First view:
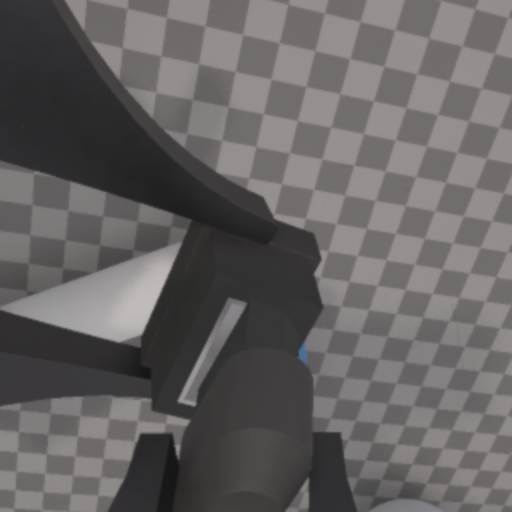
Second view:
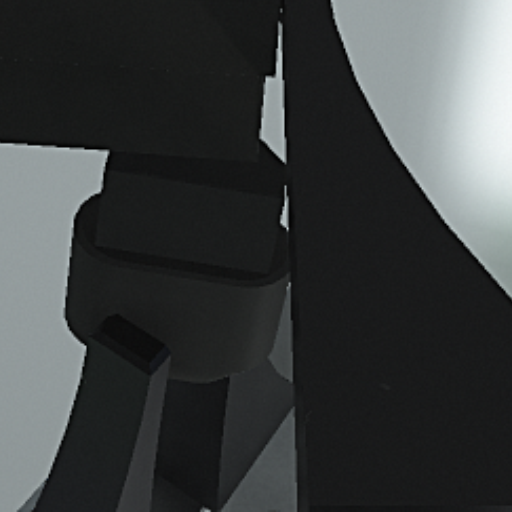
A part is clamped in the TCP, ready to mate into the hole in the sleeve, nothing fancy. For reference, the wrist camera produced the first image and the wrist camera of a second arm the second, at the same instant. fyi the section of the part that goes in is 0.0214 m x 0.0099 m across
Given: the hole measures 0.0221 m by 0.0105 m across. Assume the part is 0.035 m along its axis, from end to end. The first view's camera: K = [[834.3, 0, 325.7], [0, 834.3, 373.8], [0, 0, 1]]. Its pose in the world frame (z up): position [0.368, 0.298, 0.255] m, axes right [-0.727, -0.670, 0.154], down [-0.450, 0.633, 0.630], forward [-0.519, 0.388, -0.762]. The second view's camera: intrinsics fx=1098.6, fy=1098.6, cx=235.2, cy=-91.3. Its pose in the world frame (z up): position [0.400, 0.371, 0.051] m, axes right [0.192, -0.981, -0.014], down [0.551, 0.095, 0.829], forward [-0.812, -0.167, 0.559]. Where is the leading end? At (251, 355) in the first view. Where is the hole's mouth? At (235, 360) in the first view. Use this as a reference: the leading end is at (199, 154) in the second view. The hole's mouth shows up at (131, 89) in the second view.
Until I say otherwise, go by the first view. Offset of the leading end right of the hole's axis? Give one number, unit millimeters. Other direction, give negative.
2.8

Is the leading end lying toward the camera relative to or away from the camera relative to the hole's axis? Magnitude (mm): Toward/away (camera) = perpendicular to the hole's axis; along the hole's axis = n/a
7.7 mm toward

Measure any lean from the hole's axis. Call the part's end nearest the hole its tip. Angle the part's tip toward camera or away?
away

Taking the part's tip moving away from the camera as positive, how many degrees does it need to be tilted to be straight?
3°

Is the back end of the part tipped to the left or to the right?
left

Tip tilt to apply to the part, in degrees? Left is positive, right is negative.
+10°
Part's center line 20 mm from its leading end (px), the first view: (242, 448)
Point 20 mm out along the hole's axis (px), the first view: (245, 440)
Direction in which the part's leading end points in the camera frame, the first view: [0.00, -0.68, 0.73]
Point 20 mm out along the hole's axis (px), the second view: (137, 203)
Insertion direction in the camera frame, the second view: [0.01, -0.82, -0.57]
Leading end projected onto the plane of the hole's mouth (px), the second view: (198, 102)
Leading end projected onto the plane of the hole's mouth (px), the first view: (246, 323)
